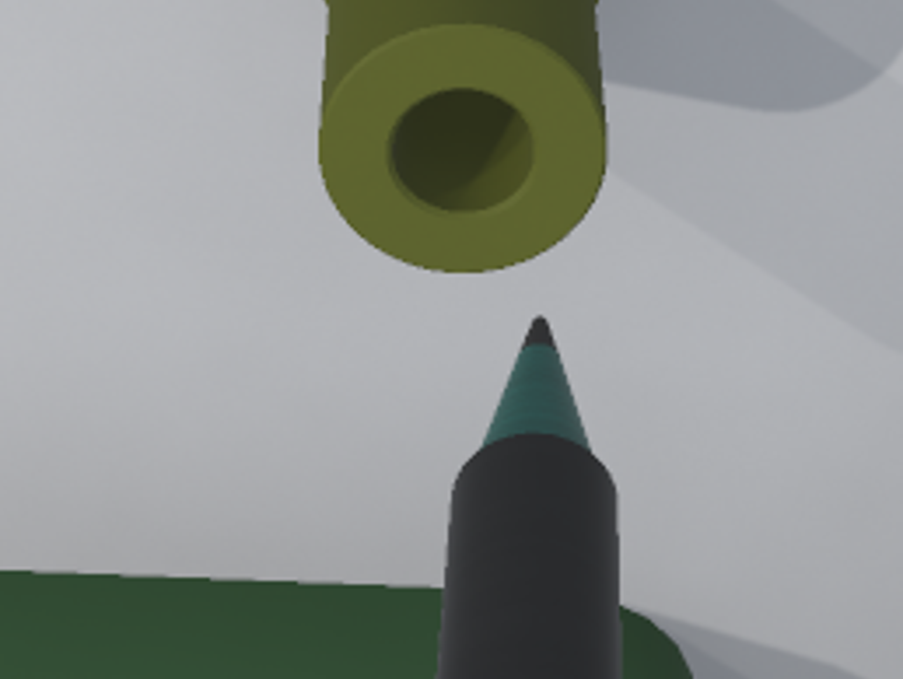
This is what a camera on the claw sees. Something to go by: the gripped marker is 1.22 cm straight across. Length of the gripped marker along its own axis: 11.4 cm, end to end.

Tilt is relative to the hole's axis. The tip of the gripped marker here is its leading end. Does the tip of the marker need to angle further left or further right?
Further left
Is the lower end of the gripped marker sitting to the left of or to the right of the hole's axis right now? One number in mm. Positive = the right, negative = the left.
+6.1
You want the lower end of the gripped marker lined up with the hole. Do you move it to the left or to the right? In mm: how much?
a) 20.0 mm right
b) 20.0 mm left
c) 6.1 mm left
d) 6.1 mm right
c
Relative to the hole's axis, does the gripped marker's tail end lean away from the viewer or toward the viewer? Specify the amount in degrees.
6 degrees toward
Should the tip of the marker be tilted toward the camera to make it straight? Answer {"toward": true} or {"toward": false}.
{"toward": true}
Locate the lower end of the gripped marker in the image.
(540, 322)
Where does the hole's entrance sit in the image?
(463, 154)
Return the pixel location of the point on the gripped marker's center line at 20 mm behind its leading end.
(536, 450)
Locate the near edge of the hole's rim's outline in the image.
(461, 92)
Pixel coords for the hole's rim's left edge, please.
(392, 156)
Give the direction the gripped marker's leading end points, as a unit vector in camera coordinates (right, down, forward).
[0.00, -0.51, 0.86]
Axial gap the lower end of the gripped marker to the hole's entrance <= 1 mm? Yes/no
no
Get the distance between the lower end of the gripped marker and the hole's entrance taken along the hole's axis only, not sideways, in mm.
27.8
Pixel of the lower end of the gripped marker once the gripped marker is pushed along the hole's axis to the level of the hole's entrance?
(531, 147)
